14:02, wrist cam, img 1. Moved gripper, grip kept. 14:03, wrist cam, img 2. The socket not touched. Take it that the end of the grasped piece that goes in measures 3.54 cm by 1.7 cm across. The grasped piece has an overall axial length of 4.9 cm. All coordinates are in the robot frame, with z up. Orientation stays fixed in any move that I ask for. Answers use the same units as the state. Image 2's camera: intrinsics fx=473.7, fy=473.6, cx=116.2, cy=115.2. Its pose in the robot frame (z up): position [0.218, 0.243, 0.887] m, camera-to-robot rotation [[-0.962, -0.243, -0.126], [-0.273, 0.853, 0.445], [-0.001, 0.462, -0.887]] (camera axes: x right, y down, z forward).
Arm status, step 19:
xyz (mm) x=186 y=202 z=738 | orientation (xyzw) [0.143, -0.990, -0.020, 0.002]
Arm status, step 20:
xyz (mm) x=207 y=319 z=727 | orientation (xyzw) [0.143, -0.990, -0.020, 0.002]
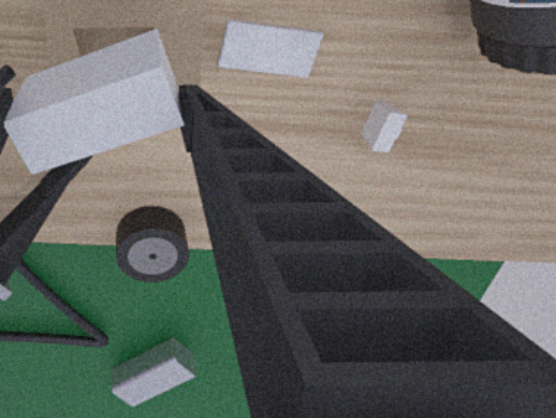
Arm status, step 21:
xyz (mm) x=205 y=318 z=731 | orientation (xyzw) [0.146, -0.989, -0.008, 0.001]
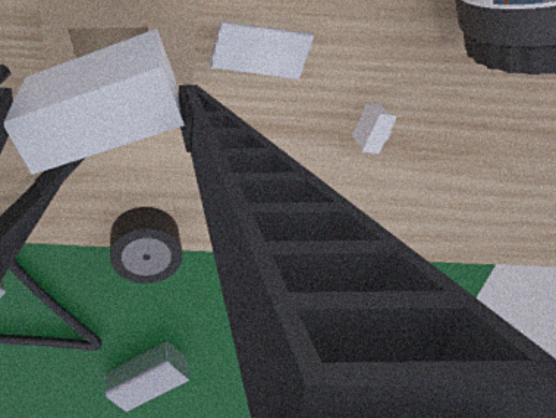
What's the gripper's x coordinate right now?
205
